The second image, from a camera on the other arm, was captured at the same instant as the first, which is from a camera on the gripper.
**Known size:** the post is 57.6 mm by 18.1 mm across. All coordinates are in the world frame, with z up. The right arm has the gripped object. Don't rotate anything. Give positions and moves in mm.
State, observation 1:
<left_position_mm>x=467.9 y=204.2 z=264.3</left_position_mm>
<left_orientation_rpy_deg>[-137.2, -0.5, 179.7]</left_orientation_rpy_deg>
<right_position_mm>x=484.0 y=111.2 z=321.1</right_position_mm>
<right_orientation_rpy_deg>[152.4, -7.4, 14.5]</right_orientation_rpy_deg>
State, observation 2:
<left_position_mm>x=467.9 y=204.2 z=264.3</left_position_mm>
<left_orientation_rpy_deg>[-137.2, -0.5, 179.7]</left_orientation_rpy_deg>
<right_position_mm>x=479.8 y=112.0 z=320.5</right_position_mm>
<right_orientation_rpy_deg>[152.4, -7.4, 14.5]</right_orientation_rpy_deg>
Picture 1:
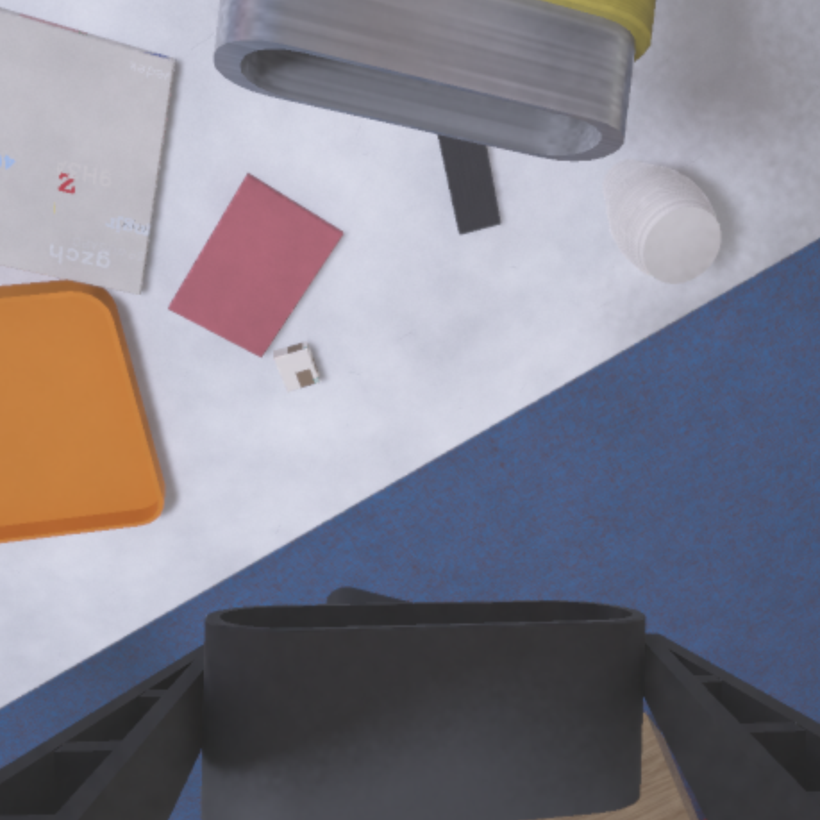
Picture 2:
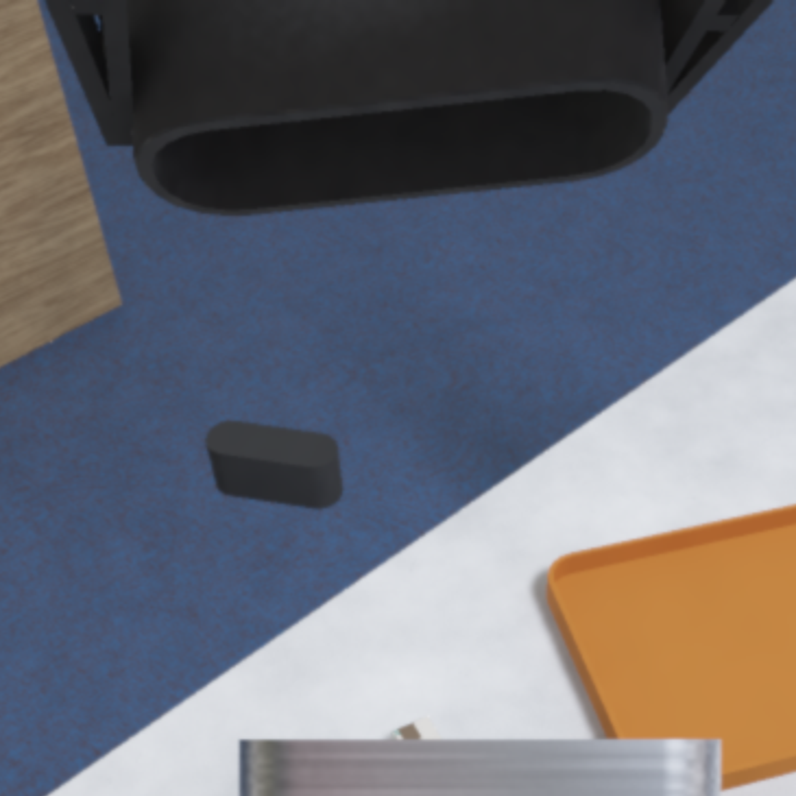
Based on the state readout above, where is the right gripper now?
x=479.8 y=112.0 z=320.5
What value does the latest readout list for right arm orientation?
[152.4, -7.4, 14.5]
